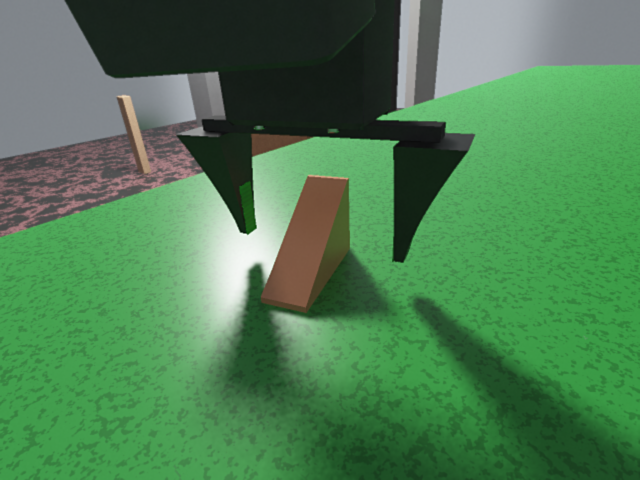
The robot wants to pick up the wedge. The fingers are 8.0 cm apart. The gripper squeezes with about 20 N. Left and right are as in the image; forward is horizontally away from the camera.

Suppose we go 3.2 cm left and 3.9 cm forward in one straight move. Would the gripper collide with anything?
Yes
